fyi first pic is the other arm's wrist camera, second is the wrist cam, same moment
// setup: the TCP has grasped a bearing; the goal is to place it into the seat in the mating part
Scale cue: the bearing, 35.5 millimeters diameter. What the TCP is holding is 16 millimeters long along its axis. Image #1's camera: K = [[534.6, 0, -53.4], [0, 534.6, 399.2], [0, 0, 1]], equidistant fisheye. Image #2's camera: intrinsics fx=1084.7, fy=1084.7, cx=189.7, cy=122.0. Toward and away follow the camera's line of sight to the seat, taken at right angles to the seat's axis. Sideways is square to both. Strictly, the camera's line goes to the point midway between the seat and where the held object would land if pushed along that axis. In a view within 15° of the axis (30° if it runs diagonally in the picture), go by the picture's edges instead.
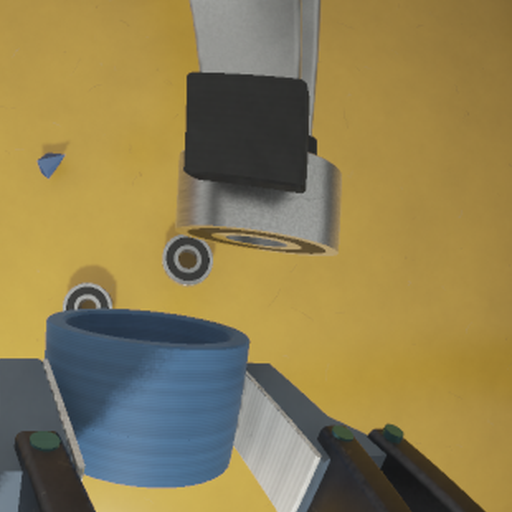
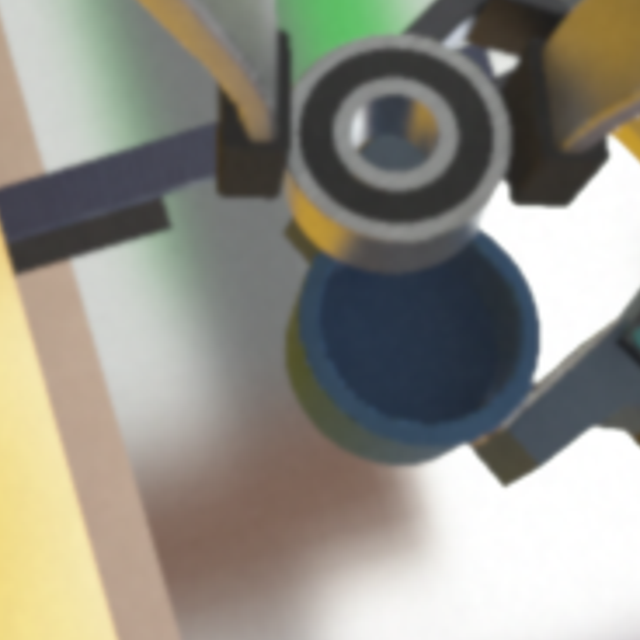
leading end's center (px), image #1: (256, 241)
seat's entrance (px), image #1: (148, 324)
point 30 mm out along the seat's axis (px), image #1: (155, 181)
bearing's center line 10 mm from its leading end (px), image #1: (259, 194)
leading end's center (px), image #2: (387, 171)
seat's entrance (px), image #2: (420, 320)
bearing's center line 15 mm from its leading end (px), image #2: (394, 136)
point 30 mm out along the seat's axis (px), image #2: (461, 272)
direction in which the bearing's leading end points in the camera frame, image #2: [0.09, 0.41, 0.91]
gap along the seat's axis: 0.0198 m
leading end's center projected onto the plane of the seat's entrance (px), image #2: (368, 210)
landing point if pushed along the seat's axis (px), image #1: (248, 334)
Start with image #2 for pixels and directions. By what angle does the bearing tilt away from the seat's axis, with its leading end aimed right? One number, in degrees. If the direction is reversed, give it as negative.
6
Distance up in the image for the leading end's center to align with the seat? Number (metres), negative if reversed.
-0.0206
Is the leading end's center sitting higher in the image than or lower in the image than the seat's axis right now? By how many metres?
higher, 0.0206 m
